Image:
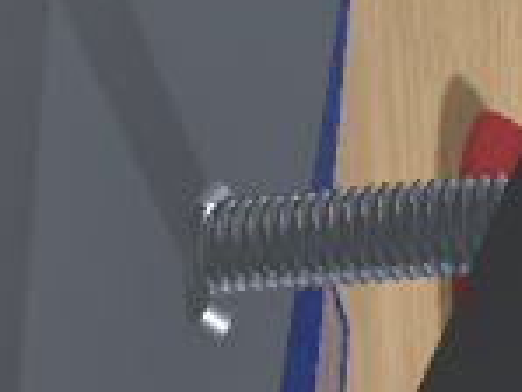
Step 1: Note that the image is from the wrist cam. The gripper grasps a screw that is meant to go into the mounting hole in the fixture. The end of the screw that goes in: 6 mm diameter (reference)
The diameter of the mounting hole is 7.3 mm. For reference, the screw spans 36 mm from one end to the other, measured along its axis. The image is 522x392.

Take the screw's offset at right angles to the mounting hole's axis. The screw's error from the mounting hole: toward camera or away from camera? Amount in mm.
Toward camera, 1.0 mm.
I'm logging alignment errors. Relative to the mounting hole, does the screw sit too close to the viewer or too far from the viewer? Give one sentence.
It sits too close to the viewer.
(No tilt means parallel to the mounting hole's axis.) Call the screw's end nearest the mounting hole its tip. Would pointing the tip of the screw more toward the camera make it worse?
No
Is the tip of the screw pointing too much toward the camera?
No
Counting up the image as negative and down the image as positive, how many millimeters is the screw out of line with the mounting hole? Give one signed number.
-0.8 mm
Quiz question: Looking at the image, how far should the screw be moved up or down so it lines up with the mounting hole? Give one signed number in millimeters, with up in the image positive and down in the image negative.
-0.8 mm
